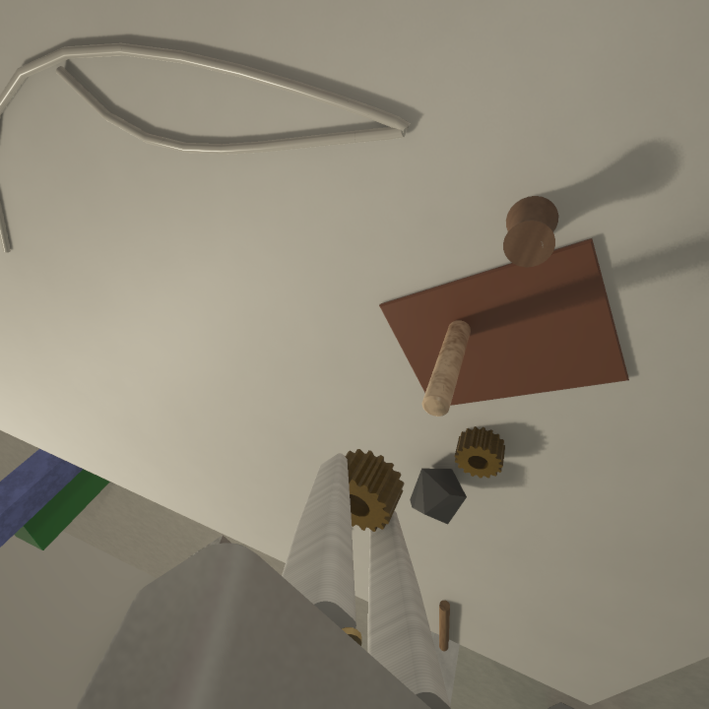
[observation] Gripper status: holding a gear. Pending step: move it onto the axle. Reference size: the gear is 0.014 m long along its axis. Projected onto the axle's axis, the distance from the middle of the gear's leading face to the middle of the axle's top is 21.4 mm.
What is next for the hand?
Swing the gear's tail end 5° right and 4° away from the camera, pivoting on its leading end. Shift the gear 12.6 mm right and 21.1 mm toward the camera. Then push it straight on.
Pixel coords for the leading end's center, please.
[371, 475]
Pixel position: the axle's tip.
[434, 407]
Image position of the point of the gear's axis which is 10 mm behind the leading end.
[360, 496]
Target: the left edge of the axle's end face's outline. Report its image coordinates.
[424, 403]
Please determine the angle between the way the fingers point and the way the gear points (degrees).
27°
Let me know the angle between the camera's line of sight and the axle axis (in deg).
45°
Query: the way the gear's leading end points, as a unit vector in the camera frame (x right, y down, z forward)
[0.42, -0.50, 0.76]
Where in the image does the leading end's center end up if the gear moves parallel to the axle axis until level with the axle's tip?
[389, 432]
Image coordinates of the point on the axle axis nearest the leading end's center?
[420, 453]
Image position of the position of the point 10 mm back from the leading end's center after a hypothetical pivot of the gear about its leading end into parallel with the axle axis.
[362, 498]
